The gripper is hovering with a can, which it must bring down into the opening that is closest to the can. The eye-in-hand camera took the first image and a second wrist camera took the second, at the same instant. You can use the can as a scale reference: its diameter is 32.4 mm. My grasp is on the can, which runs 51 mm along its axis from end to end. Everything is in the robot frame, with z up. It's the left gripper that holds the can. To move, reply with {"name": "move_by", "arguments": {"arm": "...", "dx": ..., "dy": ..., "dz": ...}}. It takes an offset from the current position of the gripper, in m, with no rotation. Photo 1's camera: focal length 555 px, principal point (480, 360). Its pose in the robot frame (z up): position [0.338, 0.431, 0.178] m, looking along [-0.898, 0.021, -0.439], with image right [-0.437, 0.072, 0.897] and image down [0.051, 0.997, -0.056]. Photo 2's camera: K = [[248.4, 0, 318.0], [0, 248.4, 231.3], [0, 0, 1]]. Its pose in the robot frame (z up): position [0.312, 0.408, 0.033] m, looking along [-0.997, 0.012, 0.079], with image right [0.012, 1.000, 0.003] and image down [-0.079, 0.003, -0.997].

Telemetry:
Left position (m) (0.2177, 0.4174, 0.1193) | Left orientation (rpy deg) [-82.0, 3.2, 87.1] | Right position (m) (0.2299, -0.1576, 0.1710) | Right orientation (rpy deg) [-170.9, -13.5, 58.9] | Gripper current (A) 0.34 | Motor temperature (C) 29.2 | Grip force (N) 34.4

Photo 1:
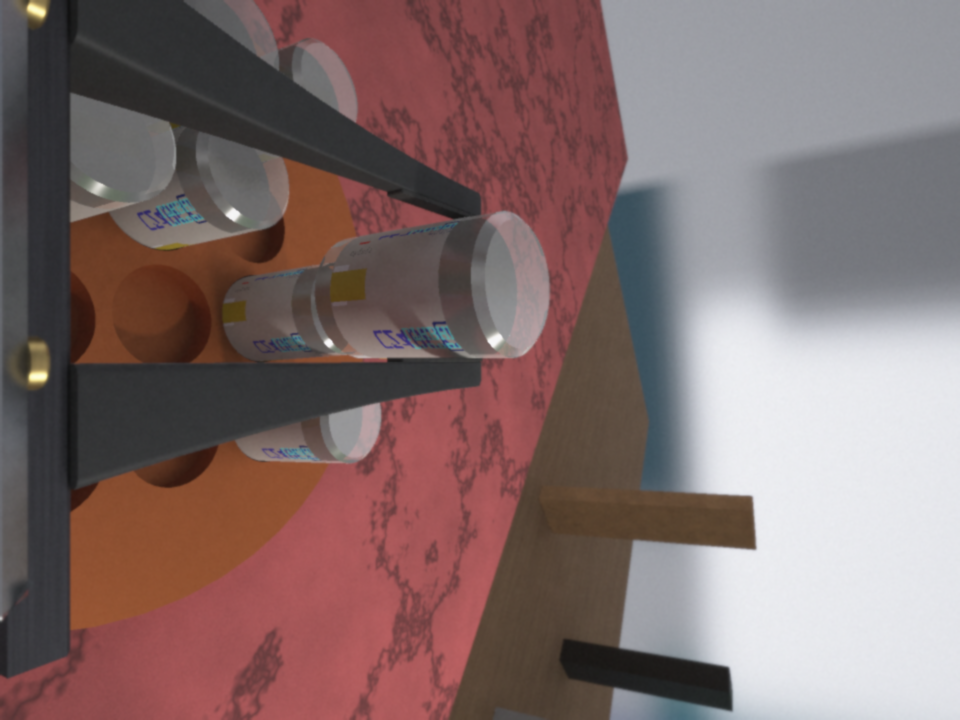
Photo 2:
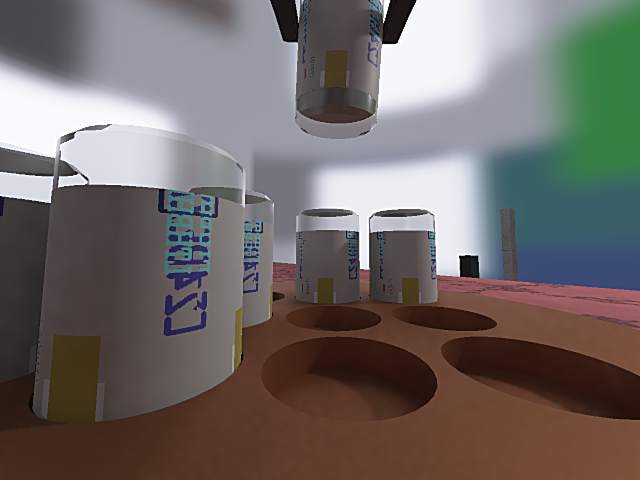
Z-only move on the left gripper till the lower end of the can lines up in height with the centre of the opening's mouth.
{"name": "move_by", "arguments": {"arm": "left", "dx": 0.0000, "dy": 0.0000, "dz": -0.0722}}
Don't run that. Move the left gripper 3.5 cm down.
{"name": "move_by", "arguments": {"arm": "left", "dx": 0.0000, "dy": 0.0000, "dz": -0.0350}}
